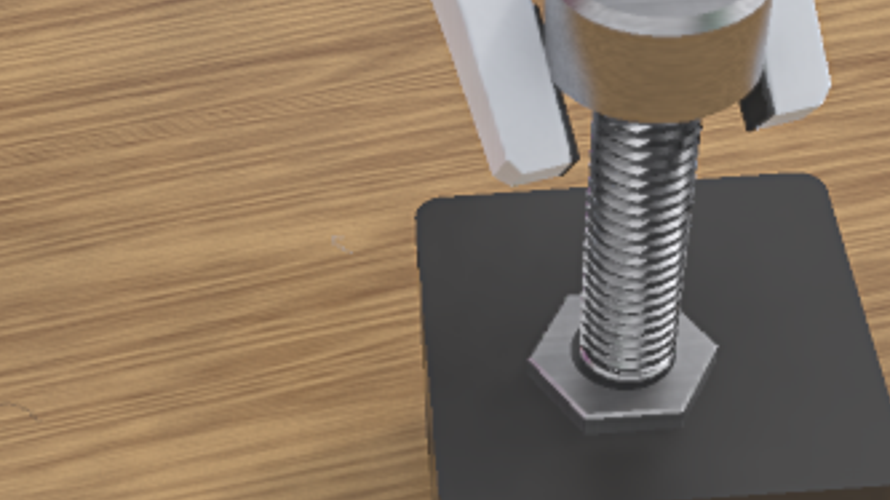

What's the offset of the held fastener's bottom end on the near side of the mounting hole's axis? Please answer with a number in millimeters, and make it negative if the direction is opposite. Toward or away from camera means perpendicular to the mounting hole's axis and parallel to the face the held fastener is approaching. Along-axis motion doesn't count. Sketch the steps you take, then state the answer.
Bottom at (626, 348), mounting hole at (623, 350)
Gap along the axis ≈ 2.2 mm
Pushed straight in, it lands at (625, 360)
Its miss has a component of 9.6 px to the near side
Scale that way ≈ 6.06 px/mm
Offset = 9.6 / 6.06 = 1.6 mm
Final answer: +1.6
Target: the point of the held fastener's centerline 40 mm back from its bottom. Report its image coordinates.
(649, 88)
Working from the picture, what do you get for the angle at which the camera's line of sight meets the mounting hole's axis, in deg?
42°
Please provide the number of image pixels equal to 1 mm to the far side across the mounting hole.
6.0
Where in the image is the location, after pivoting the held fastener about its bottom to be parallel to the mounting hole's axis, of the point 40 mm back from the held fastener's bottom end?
(645, 94)
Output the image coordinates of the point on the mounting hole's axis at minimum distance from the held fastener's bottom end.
(623, 338)
